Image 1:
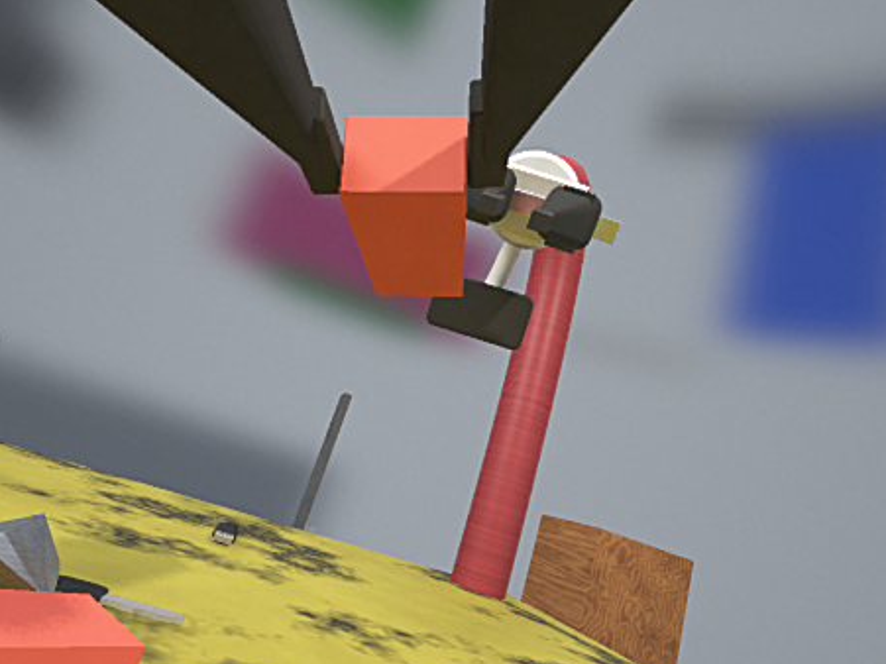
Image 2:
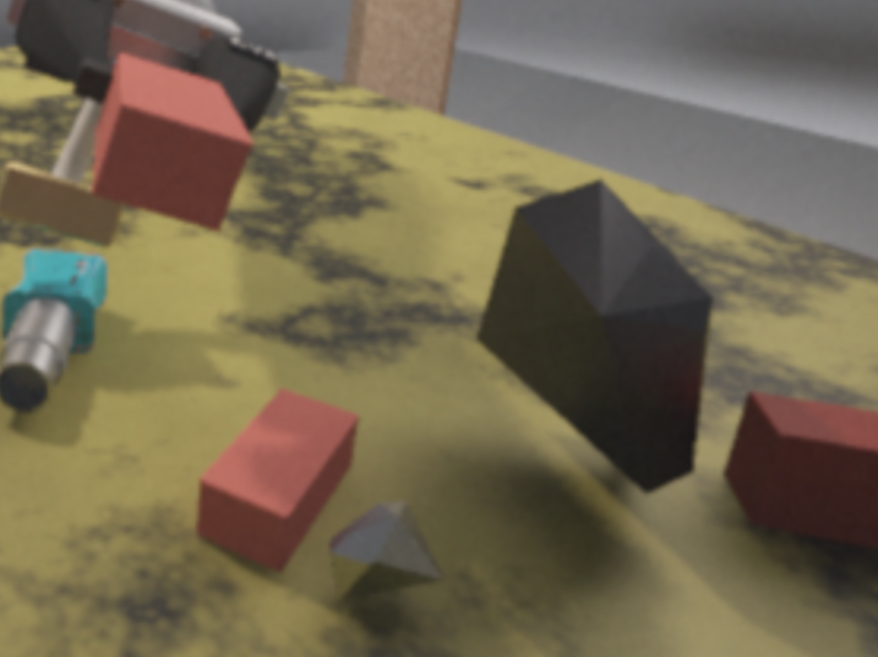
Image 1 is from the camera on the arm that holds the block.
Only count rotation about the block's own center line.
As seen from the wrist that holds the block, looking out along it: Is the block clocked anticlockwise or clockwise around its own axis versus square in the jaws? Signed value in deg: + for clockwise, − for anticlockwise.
+3.1

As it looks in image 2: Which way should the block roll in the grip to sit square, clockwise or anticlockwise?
Clockwise
